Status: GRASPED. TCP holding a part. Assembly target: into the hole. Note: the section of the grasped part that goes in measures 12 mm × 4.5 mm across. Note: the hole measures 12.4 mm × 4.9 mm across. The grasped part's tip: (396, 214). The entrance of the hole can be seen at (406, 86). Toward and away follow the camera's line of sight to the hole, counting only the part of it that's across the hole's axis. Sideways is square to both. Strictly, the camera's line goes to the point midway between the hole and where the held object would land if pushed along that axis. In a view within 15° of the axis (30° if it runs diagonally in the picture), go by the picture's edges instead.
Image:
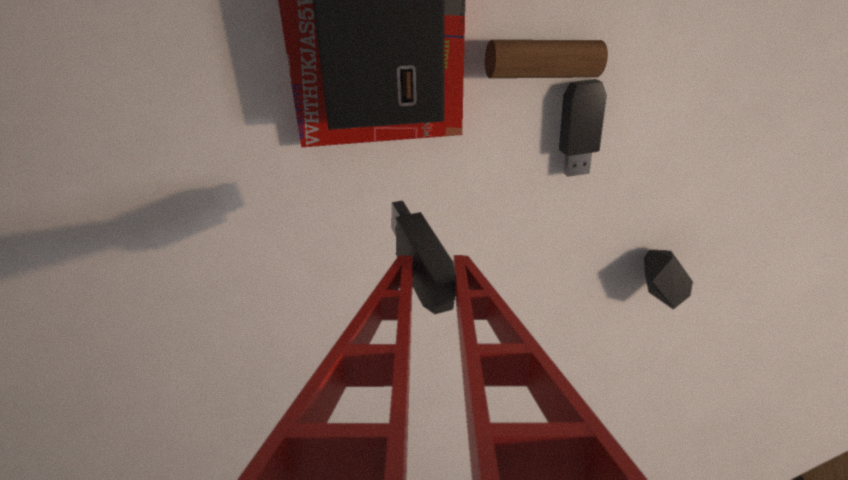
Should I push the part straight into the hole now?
Not yet. Swing the part's rear end 7.2 degrees left and 12.4 degrees to the near side, pivoting on its tip. Move the part 22 mm right and 35 mm to the near side. Then push it straight in.
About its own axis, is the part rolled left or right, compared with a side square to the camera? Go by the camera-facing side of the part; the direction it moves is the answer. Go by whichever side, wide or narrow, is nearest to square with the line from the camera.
Right
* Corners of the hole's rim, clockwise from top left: (399, 69), (412, 68), (413, 102), (401, 103)
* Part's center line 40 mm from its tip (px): (438, 286)
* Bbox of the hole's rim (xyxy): [399, 68, 413, 103]
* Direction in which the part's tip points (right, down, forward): [-0.36, -0.60, 0.72]
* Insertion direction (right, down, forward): [-0.18, -0.50, 0.85]
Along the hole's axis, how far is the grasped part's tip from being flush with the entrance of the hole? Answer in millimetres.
Unclear from nearly end-on: about 14 to 33 mm. A side view would help.
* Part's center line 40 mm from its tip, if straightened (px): (414, 275)
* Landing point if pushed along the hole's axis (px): (388, 187)
